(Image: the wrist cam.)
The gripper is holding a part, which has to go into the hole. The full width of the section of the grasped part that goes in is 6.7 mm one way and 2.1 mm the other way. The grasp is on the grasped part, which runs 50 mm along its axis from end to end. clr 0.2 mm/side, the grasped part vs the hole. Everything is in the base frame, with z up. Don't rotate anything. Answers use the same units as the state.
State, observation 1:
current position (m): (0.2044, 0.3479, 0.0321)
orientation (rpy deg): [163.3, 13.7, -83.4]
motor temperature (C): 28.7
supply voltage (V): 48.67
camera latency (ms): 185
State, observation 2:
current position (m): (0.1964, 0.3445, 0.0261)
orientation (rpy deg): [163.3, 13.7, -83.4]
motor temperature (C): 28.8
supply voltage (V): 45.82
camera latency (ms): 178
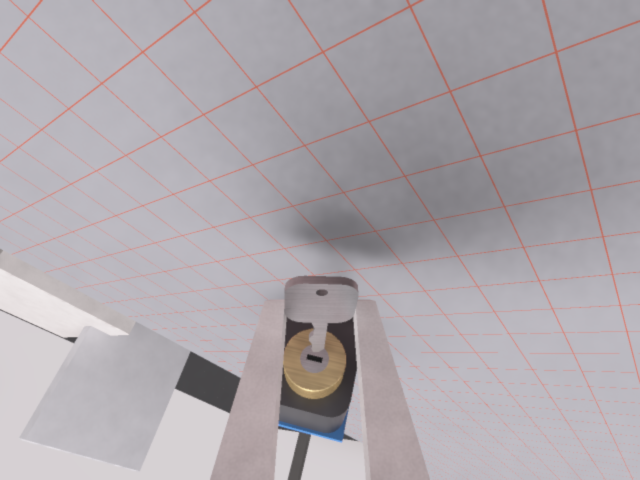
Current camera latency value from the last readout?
178 ms

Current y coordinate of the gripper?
0.3445 m
